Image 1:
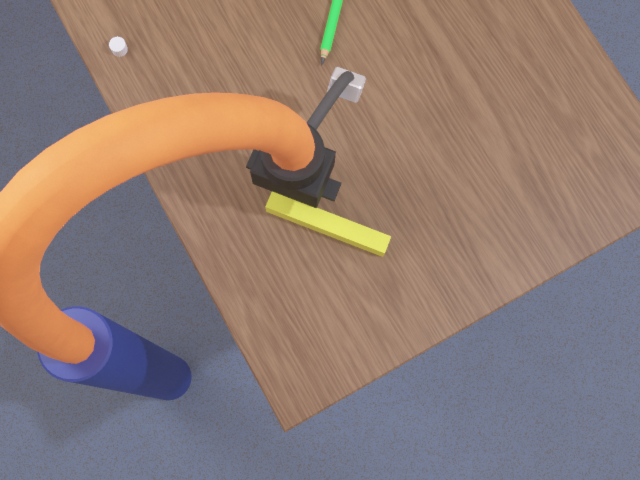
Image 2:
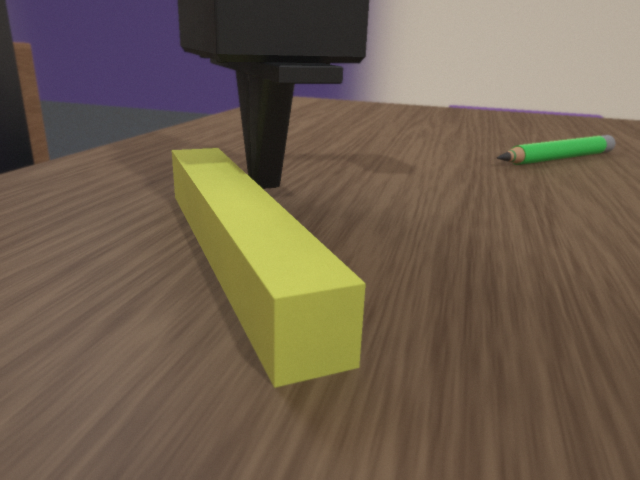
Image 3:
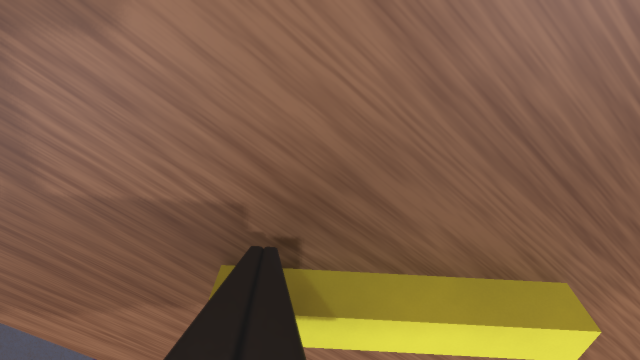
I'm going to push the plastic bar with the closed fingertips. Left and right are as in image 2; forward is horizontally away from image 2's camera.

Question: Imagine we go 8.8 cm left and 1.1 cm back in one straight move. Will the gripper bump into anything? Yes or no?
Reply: Yes
